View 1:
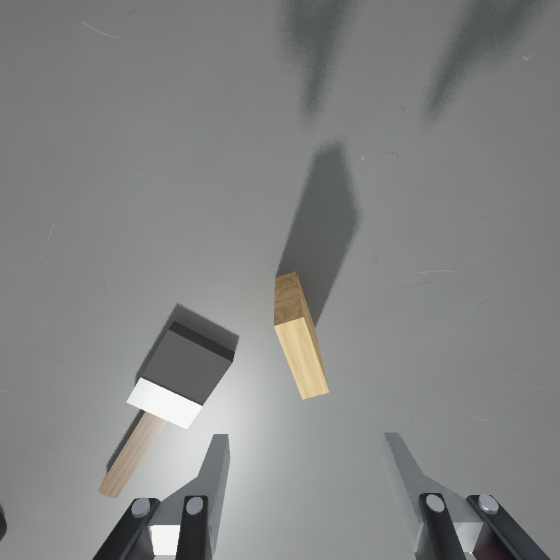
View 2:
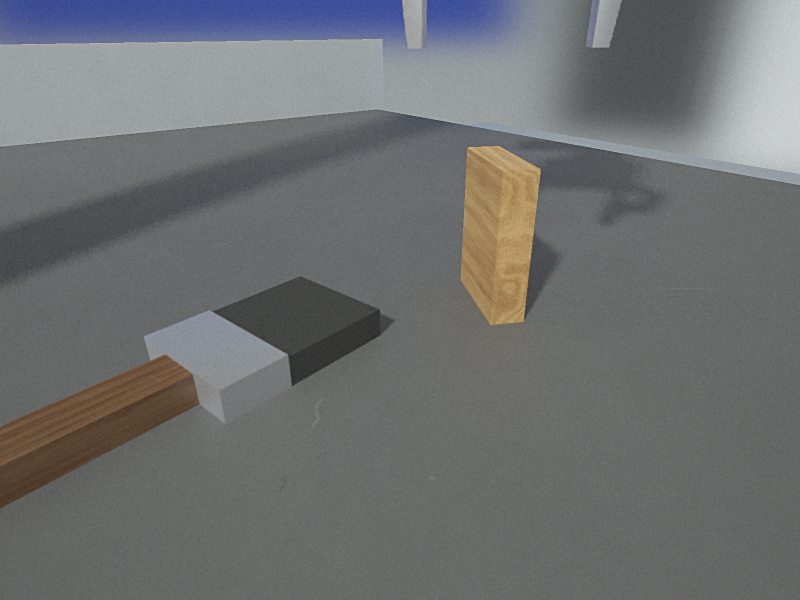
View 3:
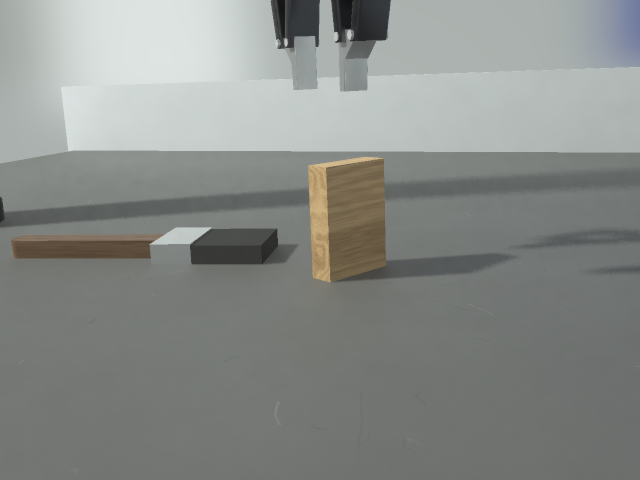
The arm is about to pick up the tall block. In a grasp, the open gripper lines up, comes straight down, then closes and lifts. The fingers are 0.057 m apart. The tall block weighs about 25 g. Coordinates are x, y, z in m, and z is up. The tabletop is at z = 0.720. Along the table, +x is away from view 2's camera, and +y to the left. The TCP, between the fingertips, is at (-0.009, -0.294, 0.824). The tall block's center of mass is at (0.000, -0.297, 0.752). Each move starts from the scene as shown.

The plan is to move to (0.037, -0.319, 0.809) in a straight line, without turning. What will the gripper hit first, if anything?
Nothing

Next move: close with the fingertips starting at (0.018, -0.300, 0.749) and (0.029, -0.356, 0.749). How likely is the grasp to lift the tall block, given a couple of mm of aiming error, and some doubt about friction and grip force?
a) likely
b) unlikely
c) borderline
b

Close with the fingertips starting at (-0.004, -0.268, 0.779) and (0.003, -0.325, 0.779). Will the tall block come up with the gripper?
Yes

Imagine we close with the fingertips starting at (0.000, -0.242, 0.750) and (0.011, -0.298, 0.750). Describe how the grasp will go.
A finger hits the tall block on the way in.

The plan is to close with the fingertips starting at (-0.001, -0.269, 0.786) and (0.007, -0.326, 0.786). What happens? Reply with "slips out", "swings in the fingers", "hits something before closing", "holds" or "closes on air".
closes on air

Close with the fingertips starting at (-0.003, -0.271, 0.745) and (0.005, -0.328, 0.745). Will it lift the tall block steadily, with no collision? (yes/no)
yes

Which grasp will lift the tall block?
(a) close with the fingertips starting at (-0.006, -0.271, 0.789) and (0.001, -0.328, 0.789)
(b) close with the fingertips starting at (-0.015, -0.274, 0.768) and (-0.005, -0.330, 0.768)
(b)

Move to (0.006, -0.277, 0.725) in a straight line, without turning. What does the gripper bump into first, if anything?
The tall block
